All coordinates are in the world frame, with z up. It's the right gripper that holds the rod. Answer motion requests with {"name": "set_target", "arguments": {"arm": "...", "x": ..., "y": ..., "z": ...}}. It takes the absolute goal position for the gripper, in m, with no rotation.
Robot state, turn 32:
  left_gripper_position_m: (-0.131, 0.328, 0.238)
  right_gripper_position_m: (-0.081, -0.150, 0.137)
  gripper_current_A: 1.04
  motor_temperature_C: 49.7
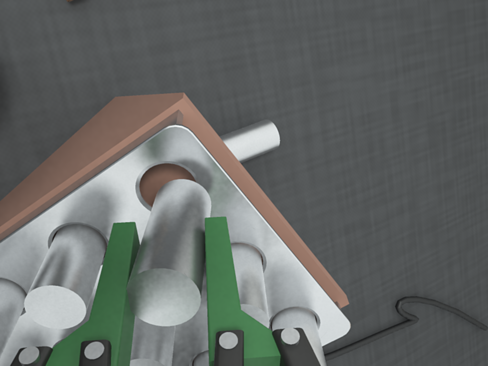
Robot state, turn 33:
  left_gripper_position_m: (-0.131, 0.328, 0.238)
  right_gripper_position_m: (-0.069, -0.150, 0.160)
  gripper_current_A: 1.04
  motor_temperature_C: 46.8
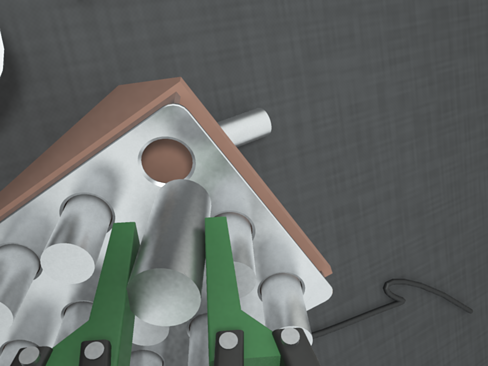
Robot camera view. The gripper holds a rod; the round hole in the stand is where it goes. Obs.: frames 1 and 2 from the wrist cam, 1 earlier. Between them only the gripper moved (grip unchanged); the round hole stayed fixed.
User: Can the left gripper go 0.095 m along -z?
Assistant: {"name": "set_target", "arguments": {"arm": "left", "x": -0.131, "y": 0.328, "z": 0.143}}
